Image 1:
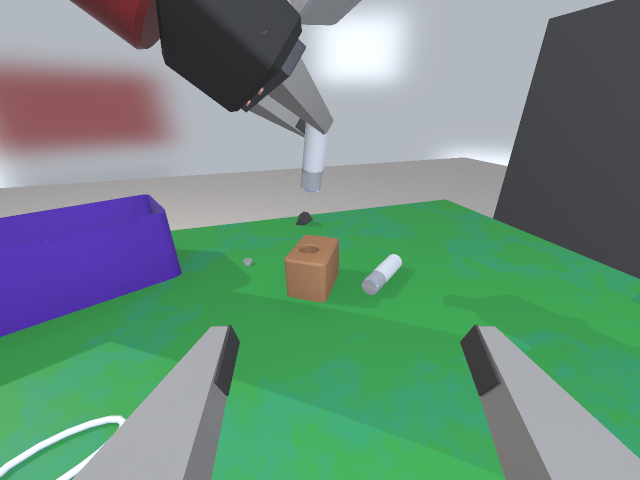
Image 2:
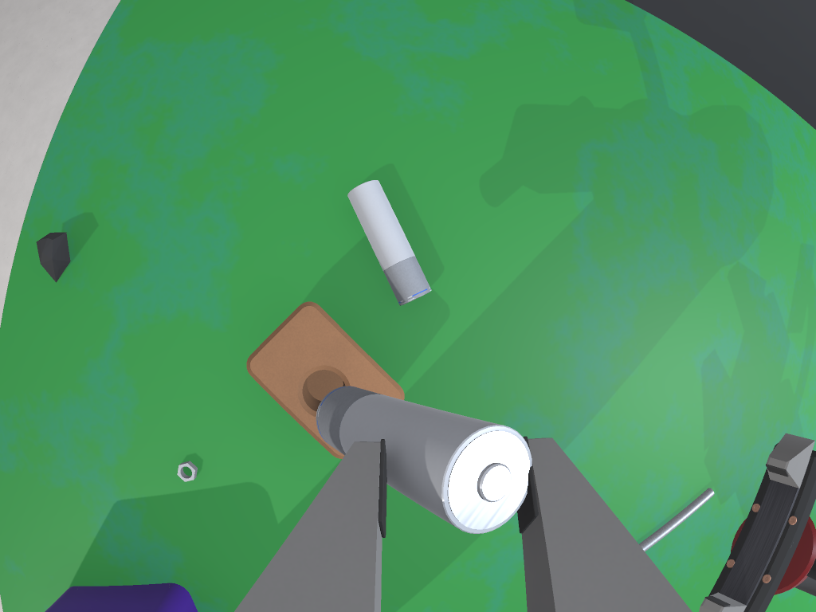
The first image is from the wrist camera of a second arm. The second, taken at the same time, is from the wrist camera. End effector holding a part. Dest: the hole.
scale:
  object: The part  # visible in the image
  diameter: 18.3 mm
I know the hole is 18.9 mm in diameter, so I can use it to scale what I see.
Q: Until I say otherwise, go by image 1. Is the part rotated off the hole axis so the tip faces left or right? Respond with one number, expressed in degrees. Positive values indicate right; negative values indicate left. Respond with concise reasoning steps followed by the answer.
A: Tip at (310, 187)
30 mm back along its center line: (314, 156)
If it were straight, that would be at (309, 153)
The difference has a component of 4.2 px right
At about 1.19 px/mm, that's 4.2 / 1.19 = 3.5 mm
Its back end leans asin(3.5 / 30) = 7° that way, so its tip points left
Answer: -7
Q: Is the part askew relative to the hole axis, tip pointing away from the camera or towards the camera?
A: Away
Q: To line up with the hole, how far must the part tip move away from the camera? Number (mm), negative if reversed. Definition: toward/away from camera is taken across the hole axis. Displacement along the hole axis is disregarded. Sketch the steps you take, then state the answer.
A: Tip at (310, 187), hole at (309, 248)
Gap along the axis ≈ 64.9 mm
Pushed straight in, it lands at (312, 251)
Its miss has a component of 2.9 px towards the camera
Scale that way ≈ 0.46 px/mm
Offset = 2.9 / 0.46 = 6.3 mm
Answer: 6.3
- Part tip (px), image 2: (346, 417)
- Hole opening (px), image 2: (324, 392)
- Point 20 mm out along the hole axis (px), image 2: (323, 397)
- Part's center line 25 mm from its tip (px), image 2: (383, 435)
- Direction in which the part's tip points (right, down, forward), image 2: [-0.47, 0.06, 0.88]
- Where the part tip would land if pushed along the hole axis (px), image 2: (340, 392)
